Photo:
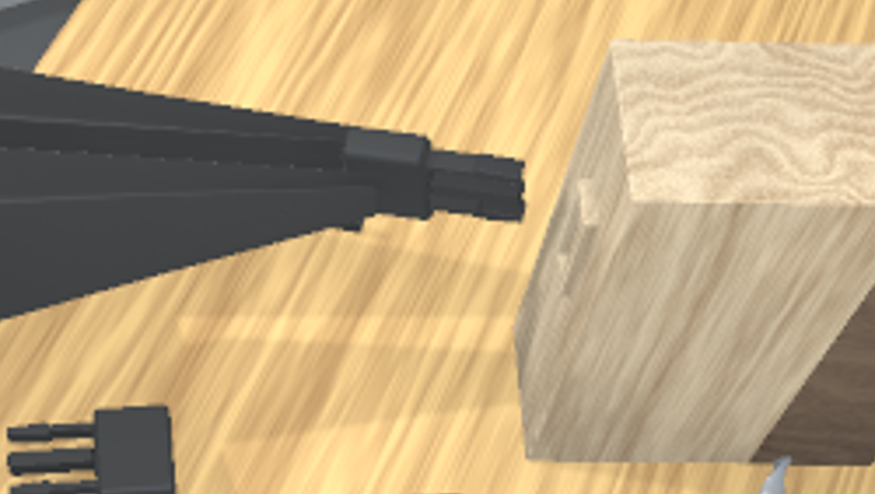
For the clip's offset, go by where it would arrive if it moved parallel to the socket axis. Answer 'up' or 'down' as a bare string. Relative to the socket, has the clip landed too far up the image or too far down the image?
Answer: up

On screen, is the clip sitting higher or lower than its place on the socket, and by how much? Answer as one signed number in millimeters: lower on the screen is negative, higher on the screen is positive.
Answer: +8.5 mm

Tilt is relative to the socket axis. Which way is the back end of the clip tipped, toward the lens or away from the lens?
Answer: Away from the lens

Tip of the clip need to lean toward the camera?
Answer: No

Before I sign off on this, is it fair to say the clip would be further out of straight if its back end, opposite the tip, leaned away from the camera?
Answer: Yes

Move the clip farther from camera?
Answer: No

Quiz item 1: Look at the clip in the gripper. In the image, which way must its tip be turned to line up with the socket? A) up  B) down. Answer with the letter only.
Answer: A

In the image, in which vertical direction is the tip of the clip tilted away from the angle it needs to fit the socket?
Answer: Down
